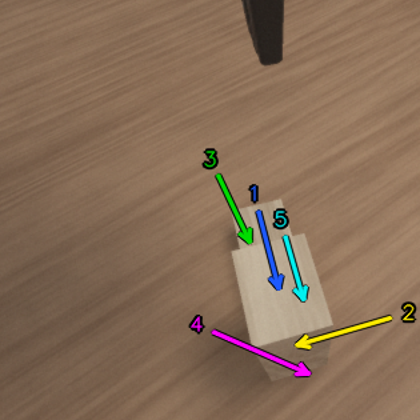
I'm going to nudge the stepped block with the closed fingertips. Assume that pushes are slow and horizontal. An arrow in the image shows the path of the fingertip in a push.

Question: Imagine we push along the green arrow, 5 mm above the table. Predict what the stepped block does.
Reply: It slides along with almost no turn.
